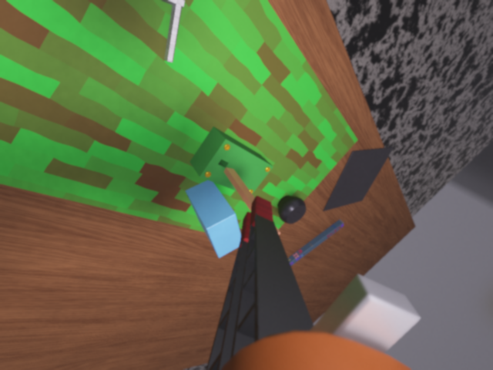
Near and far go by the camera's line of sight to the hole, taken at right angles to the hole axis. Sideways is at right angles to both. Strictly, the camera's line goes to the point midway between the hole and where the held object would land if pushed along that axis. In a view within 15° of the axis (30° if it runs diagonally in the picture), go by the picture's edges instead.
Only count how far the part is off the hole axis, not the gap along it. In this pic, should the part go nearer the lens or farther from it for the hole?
Nearer
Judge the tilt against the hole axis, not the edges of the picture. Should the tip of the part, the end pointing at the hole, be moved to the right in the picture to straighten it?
No
